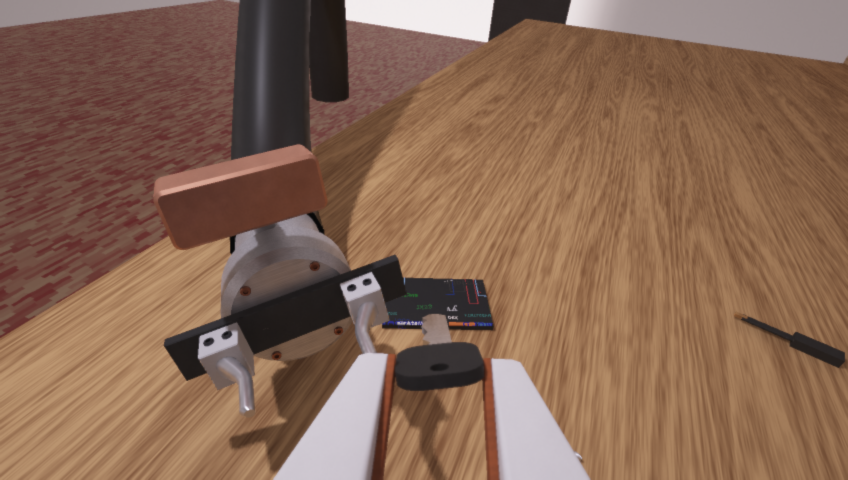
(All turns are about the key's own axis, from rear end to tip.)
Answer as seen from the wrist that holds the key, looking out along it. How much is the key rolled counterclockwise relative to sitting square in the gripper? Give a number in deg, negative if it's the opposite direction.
+7
